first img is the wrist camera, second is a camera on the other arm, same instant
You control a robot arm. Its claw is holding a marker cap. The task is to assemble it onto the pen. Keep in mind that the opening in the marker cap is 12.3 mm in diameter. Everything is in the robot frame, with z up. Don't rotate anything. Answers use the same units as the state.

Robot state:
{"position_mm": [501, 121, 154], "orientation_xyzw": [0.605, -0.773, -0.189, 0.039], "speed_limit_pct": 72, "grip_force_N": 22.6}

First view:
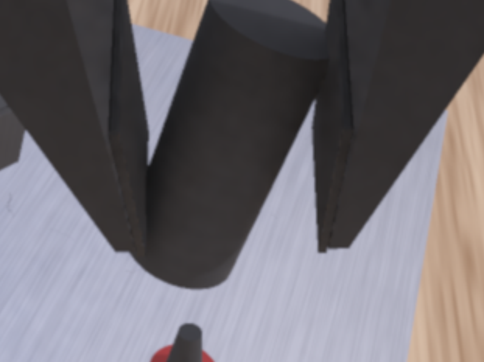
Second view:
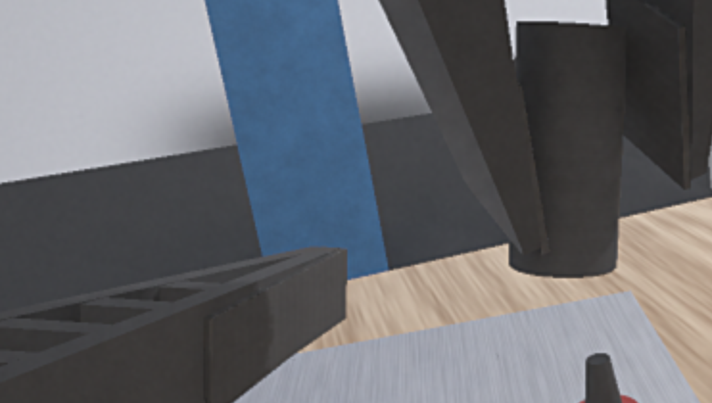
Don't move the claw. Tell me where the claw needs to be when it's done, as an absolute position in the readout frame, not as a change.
[501, 121, 154]
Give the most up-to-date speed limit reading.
72%
